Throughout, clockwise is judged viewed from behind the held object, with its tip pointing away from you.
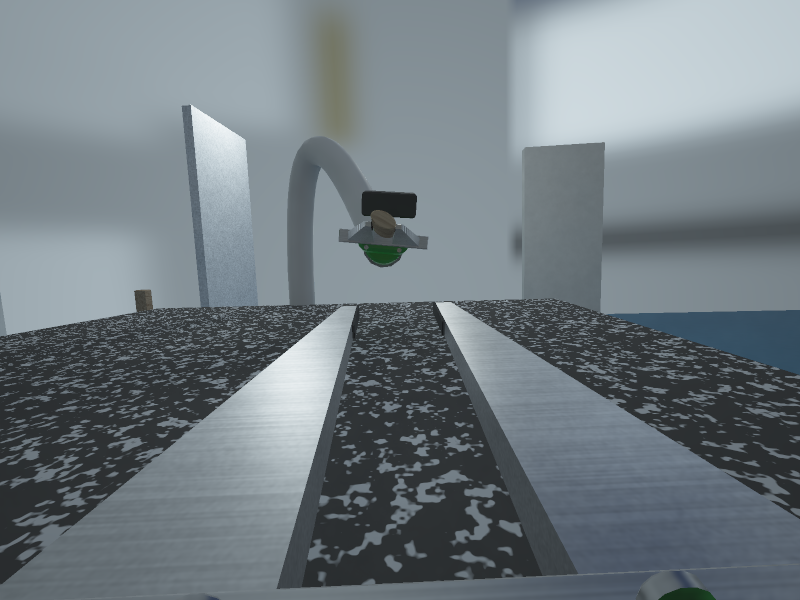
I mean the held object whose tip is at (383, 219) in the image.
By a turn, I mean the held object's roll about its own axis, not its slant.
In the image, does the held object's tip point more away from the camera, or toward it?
toward
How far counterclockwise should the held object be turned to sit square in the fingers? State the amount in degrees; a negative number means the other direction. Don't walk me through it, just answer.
-23.0
